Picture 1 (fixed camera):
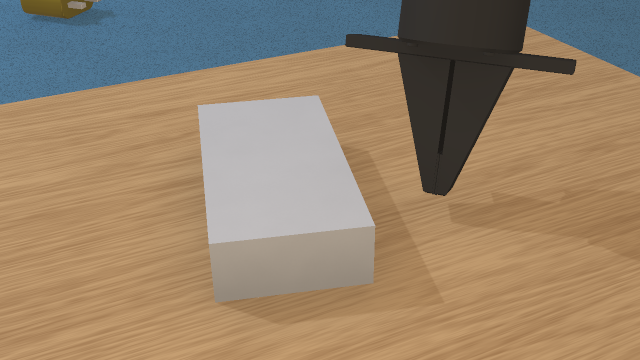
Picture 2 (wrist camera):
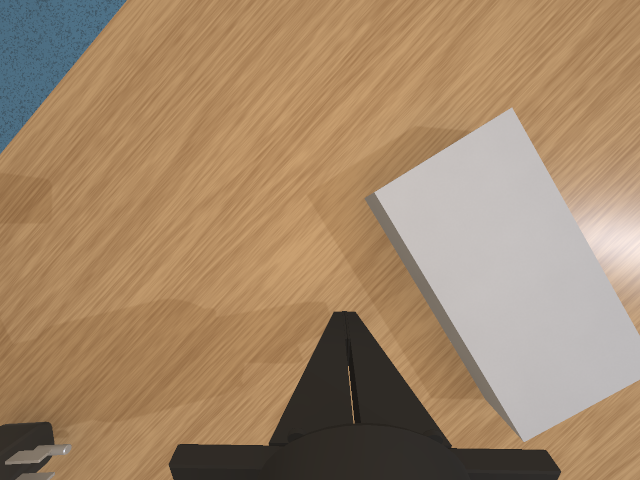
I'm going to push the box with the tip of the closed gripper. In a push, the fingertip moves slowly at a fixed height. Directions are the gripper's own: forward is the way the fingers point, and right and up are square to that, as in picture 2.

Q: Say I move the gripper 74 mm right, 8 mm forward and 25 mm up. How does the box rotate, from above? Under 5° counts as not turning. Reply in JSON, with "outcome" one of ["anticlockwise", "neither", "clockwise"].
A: {"outcome": "neither"}

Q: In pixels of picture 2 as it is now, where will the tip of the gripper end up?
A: (488, 275)

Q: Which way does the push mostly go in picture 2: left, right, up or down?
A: right

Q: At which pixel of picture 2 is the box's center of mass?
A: (496, 275)

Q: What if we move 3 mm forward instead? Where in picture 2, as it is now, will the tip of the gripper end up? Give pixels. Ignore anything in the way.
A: (343, 319)
